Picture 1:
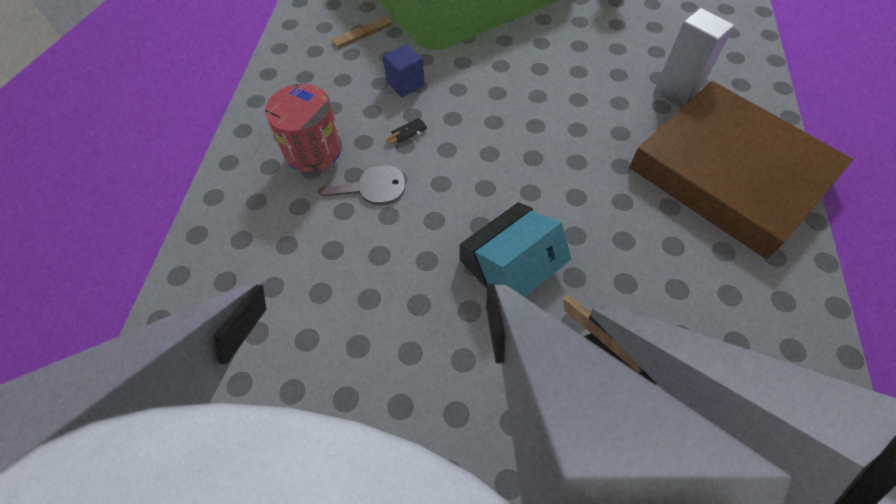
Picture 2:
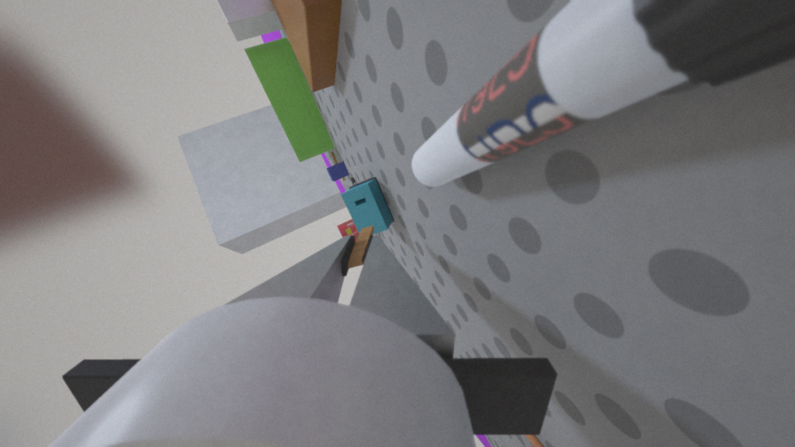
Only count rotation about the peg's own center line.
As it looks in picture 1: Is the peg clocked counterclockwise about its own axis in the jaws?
yes
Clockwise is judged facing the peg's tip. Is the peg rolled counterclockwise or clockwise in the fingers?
clockwise
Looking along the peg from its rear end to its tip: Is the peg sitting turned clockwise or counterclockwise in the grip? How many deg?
counterclockwise, 18 degrees
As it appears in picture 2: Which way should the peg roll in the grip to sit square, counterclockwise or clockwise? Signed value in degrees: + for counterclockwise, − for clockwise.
-18
